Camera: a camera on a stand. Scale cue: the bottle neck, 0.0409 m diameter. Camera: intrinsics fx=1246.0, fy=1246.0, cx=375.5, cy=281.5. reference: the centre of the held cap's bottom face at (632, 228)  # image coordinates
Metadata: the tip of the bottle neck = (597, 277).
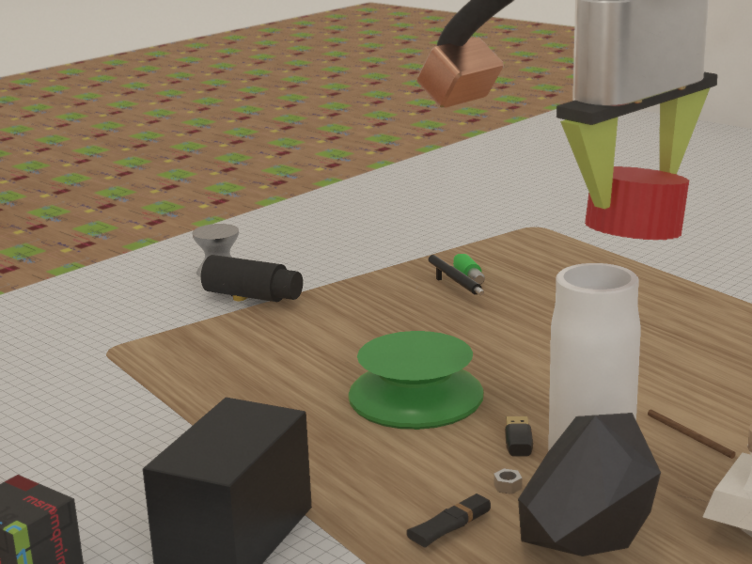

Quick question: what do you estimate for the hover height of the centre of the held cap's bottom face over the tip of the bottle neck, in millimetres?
30.0

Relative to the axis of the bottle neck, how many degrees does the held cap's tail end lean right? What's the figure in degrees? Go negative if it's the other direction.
5

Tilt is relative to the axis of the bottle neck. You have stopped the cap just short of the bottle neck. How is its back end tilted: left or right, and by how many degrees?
Right, 5°

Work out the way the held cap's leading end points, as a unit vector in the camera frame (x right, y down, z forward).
[-0.08, 0.96, 0.26]

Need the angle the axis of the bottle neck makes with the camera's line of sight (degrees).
69

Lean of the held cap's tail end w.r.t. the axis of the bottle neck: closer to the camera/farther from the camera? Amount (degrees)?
8 deg farther

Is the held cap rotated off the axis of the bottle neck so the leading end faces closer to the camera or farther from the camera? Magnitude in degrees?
8 deg closer

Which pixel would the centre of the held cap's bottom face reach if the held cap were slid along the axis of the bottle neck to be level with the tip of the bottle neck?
(630, 286)

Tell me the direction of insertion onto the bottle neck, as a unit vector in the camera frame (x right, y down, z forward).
[0.03, 0.93, 0.37]

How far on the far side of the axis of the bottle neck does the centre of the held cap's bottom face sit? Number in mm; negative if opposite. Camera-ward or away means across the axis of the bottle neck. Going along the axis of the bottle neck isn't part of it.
-11.1

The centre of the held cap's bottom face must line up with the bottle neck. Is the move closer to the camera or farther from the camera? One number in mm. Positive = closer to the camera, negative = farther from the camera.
-11.1

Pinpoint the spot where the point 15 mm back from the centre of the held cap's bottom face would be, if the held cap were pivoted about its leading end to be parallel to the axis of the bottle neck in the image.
(634, 199)

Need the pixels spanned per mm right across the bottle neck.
2.0

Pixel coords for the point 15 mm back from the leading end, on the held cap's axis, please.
(637, 198)
